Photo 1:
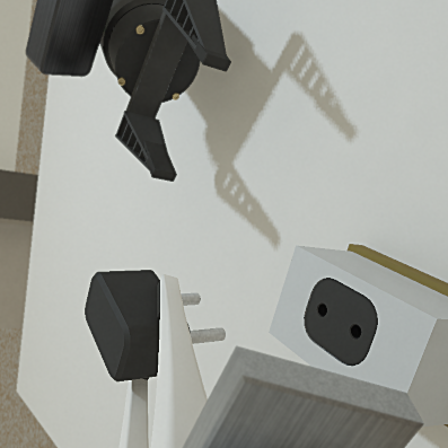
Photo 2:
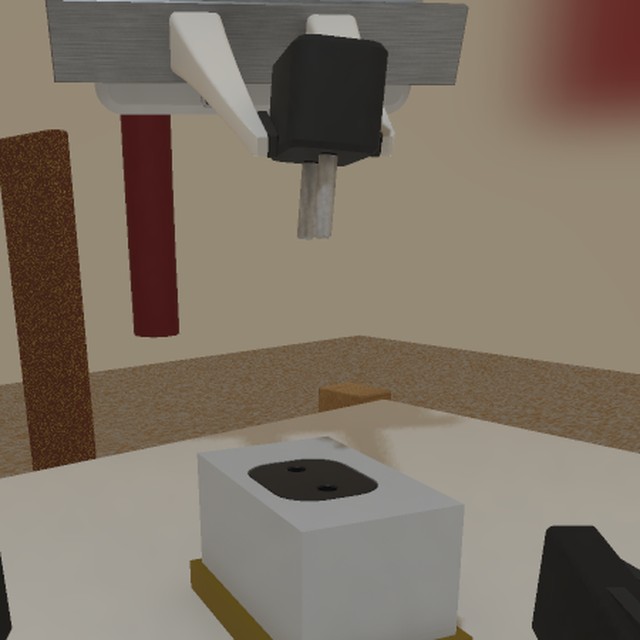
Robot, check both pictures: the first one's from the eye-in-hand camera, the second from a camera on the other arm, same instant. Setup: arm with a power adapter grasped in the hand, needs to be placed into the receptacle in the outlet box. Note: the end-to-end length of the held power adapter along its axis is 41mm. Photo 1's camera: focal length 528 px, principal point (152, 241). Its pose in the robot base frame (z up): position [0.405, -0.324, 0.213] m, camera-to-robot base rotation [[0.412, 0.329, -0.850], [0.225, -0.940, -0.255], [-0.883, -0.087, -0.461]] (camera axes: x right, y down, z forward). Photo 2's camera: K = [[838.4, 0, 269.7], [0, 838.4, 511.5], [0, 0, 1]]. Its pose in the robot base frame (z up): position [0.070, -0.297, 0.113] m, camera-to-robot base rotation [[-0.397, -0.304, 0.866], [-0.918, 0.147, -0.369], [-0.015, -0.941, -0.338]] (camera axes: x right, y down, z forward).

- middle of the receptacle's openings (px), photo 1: (337, 320)
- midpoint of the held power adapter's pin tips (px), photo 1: (210, 315)
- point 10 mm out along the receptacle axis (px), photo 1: (319, 319)
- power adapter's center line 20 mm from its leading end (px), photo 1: (159, 319)
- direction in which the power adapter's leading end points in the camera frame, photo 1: [0.89, -0.01, 0.45]
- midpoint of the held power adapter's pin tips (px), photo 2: (313, 238)
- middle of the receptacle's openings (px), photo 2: (311, 478)
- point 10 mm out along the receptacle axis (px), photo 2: (311, 442)
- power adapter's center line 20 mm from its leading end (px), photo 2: (320, 150)
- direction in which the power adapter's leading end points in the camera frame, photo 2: [-0.07, 0.96, 0.29]
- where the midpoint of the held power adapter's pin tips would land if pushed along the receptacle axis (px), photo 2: (312, 479)
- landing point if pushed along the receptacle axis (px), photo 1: (336, 318)
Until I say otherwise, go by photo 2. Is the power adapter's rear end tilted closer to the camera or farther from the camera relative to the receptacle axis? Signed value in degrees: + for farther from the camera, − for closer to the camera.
3.3
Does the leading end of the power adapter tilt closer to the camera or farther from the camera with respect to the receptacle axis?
closer
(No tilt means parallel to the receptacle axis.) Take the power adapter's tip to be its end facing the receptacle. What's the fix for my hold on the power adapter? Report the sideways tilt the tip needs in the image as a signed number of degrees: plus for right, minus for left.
4.5°
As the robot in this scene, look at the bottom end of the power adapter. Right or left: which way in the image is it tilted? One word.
left
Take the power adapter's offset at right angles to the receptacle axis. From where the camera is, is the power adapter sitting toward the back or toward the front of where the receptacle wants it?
front
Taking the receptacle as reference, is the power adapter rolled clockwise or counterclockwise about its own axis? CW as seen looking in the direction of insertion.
clockwise
